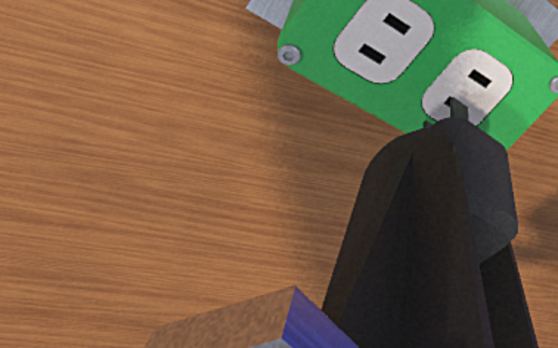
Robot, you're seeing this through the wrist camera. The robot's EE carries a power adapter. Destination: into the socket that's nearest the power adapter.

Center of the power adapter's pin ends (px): [445, 114]
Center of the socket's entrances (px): [467, 92]
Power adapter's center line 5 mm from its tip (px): [445, 125]
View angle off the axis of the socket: 35°
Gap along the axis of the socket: 10 mm
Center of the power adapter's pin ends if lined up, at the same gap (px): [473, 109]
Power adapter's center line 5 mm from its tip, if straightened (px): [447, 123]
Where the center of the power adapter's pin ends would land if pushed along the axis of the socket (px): [441, 96]
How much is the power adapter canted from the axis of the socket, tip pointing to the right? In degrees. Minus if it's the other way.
9
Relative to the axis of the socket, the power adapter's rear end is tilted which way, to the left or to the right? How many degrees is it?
9° left
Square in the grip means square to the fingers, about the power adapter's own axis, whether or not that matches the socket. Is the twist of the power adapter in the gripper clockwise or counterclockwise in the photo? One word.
counterclockwise
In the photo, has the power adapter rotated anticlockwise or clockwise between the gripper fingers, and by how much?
It has rotated 24° anticlockwise between the fingers.
